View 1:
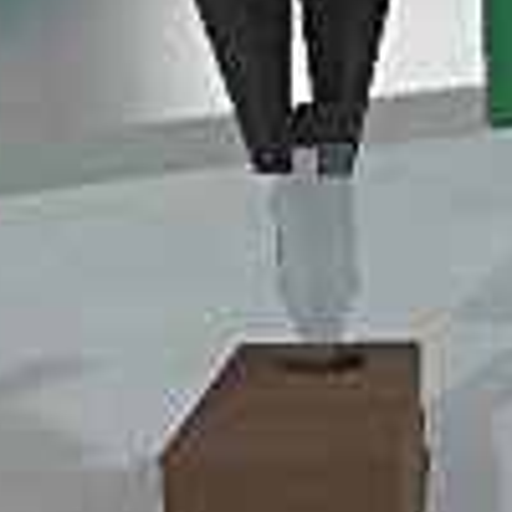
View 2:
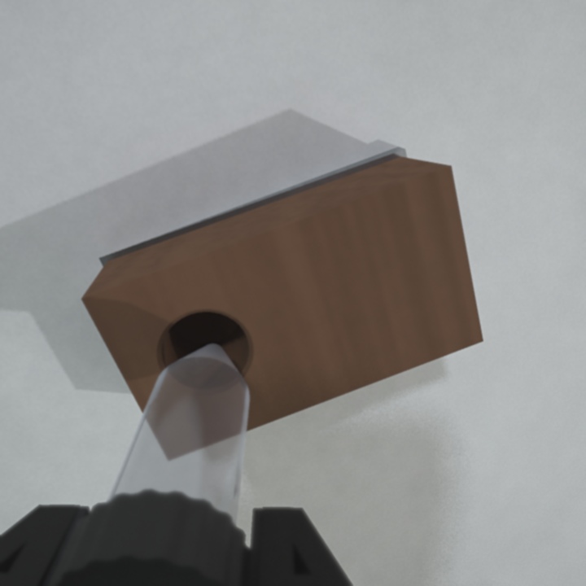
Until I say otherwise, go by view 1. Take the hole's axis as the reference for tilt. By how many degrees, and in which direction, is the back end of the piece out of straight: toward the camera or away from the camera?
10°, away from the camera

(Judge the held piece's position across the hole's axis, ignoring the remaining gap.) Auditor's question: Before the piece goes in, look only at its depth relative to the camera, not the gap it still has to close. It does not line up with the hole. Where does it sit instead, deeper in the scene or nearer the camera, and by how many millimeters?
Nearer the camera, 1.2 mm
